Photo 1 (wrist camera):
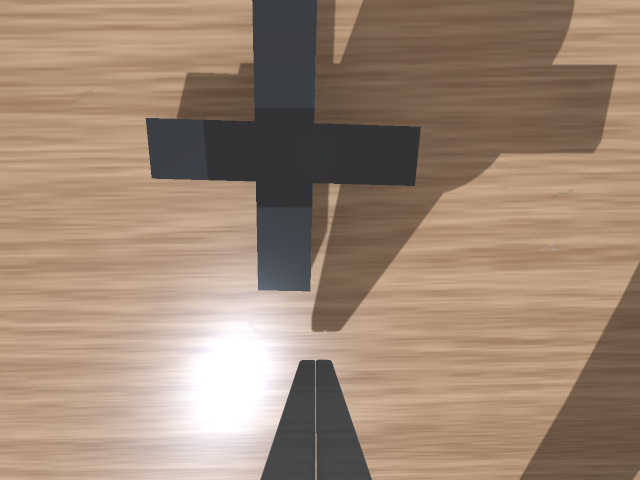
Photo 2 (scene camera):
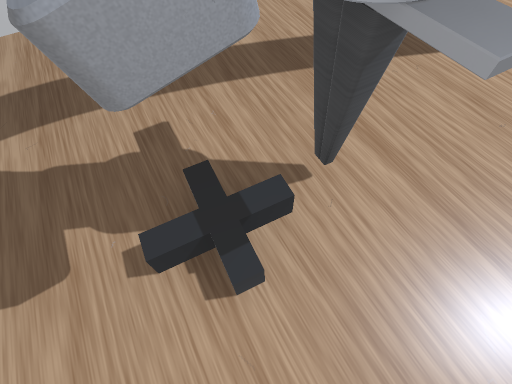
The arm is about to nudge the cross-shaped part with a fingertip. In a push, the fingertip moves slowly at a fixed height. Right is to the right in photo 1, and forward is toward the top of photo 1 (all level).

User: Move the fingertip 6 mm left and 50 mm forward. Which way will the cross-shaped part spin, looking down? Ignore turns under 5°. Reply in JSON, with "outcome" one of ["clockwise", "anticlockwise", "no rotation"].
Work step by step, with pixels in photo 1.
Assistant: The push goes from (315, 365) to (298, 239).
In photo 1, it goes mostly up.
The center of mass is at (287, 153).
The push's line passes through the center of mass.
Pushing up, through the center of mass, slides it with almost no turn.
Answer: {"outcome": "no rotation"}

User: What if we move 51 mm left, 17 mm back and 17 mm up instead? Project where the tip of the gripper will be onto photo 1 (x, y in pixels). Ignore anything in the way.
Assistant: (165, 441)
